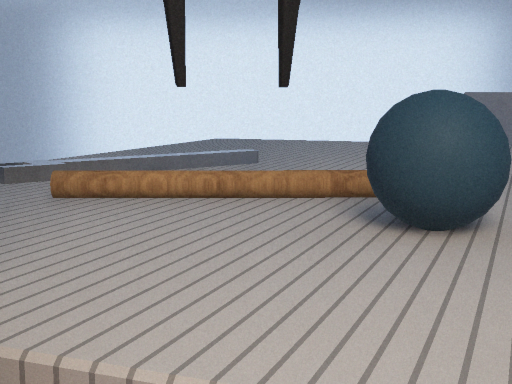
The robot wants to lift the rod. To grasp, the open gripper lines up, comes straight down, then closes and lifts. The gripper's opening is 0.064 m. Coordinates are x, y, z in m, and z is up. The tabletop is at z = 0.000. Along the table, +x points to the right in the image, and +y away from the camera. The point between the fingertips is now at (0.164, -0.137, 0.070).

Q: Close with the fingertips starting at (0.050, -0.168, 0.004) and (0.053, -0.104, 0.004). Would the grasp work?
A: Yes.
